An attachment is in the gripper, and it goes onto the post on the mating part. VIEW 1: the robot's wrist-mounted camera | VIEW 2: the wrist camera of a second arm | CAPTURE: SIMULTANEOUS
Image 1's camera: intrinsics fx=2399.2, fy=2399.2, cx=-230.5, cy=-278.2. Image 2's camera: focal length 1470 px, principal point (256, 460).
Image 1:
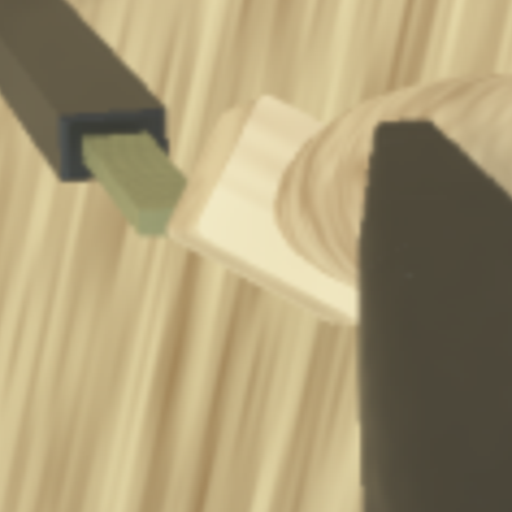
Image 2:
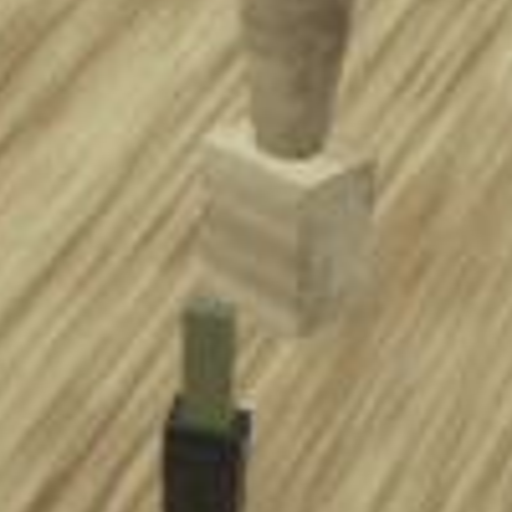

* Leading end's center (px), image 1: (279, 215)
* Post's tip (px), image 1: (175, 221)
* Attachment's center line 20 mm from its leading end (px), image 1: (328, 210)
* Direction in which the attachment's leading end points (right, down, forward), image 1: [0.03, 0.22, 0.98]
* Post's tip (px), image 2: (211, 306)
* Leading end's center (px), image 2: (281, 297)
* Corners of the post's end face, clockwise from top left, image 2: (188, 293), (239, 304), (234, 319), (183, 308)
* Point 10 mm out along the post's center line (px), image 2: (213, 245)
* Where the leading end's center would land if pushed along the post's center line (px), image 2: (280, 315)
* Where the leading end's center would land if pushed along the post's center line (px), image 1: (268, 203)

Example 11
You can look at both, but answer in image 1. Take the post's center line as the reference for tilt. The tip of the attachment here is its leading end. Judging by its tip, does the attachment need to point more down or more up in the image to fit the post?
up

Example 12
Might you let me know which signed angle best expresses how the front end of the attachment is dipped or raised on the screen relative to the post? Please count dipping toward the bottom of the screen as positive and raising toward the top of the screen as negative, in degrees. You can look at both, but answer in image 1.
+18°

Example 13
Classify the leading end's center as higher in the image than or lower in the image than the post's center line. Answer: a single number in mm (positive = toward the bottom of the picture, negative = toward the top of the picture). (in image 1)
-1

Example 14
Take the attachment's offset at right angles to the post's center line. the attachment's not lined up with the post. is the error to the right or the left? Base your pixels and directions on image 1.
to the right

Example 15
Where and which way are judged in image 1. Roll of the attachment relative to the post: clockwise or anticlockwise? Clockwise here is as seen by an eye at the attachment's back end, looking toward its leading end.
Clockwise

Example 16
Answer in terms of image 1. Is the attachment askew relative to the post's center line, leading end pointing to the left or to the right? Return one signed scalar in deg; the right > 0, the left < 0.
+6

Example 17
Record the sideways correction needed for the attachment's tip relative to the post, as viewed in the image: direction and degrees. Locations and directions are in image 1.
Left, 6°

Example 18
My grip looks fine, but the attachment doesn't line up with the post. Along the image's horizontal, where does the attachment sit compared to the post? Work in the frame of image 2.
To the right of it.

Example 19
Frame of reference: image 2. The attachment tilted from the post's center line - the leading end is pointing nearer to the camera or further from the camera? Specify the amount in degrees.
19° nearer

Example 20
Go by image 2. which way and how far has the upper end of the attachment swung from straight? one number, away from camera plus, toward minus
+19°
